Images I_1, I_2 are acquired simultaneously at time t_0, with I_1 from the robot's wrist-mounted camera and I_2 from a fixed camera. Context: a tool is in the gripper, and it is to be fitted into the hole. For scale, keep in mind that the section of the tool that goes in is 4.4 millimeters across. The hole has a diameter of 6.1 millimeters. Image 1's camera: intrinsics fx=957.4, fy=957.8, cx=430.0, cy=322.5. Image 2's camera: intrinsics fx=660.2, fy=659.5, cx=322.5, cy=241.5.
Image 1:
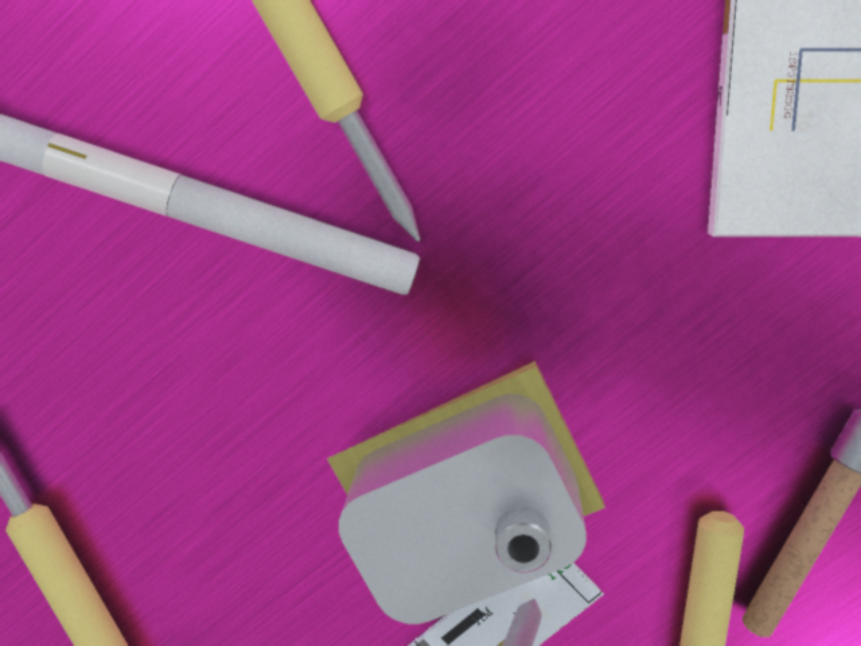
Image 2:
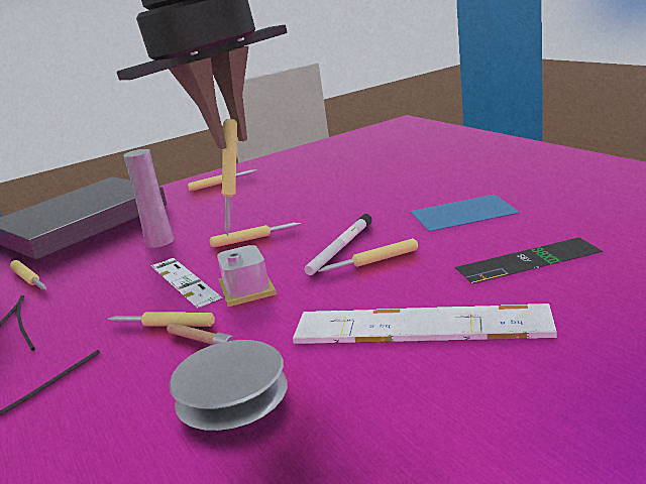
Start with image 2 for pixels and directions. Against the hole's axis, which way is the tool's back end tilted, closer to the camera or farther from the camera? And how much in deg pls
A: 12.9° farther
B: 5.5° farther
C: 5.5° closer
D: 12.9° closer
B
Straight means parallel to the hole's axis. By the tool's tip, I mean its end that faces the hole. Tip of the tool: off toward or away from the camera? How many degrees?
Toward, 5.5°
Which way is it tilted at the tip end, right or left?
left
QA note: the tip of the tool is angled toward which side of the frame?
Left
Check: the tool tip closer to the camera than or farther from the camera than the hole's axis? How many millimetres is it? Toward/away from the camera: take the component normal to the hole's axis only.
closer, 1 mm
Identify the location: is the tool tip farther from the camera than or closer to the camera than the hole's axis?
closer
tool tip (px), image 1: (534, 600)
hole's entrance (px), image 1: (523, 548)
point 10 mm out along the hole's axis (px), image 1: (524, 577)
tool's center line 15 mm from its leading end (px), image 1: (521, 636)
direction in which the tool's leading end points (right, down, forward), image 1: [0.24, -0.10, 0.96]
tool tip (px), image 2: (227, 235)
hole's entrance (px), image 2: (234, 254)
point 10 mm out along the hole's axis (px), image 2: (231, 242)
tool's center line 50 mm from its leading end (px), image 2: (229, 165)
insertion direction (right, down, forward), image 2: [0.16, 0.93, 0.33]
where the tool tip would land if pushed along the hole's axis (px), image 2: (231, 255)
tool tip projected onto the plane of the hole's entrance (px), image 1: (531, 554)
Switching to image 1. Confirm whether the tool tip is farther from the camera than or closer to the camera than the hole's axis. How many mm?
farther, 1 mm
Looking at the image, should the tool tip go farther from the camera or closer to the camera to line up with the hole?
closer
